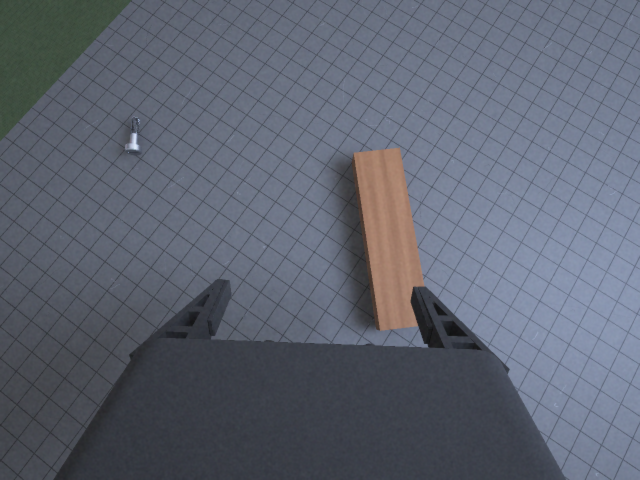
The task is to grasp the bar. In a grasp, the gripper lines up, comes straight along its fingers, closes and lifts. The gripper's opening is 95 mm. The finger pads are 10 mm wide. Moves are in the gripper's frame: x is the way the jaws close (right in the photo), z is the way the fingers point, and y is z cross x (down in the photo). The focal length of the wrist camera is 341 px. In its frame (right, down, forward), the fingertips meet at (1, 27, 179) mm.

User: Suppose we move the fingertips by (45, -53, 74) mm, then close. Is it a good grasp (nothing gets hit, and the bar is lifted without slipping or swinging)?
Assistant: No

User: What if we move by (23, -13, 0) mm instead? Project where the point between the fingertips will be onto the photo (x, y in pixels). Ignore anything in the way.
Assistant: (366, 272)

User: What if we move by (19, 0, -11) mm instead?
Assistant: (359, 305)

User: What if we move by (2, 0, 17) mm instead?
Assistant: (324, 272)

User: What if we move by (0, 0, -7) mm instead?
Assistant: (320, 298)

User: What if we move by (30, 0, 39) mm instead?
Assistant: (370, 254)

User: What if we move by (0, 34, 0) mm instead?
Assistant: (319, 338)
